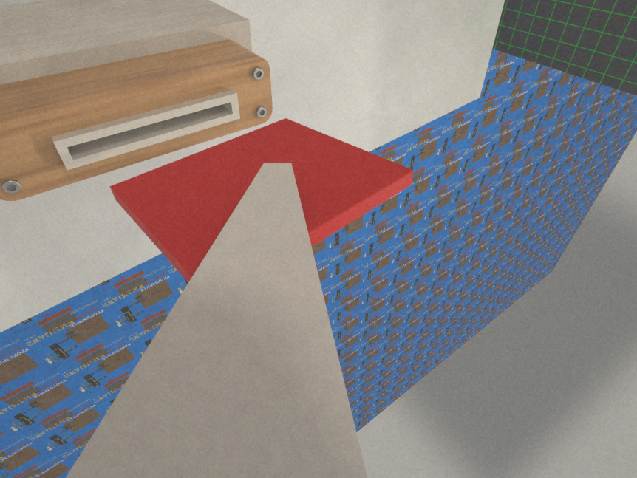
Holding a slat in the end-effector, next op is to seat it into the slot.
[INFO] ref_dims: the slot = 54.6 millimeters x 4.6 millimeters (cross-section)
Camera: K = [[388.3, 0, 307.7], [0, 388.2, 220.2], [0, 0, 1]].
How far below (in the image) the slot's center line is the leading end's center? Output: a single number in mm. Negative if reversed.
-6

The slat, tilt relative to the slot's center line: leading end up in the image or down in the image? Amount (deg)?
down, 6°

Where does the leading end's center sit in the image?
(209, 154)

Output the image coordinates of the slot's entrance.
(158, 128)

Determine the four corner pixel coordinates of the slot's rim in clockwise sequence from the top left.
(67, 147), (231, 102), (232, 113), (73, 160)

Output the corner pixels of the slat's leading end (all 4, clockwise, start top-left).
(109, 186), (285, 117), (286, 130), (115, 199)

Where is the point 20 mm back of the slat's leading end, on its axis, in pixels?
(250, 179)

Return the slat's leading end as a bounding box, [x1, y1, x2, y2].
[109, 117, 286, 199]

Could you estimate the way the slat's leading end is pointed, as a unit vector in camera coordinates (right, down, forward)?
[-0.65, -0.42, 0.63]

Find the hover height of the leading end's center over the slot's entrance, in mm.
34 mm

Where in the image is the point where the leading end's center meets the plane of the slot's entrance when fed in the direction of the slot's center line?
(168, 109)

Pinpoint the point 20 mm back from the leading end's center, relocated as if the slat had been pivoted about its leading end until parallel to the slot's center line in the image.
(243, 190)
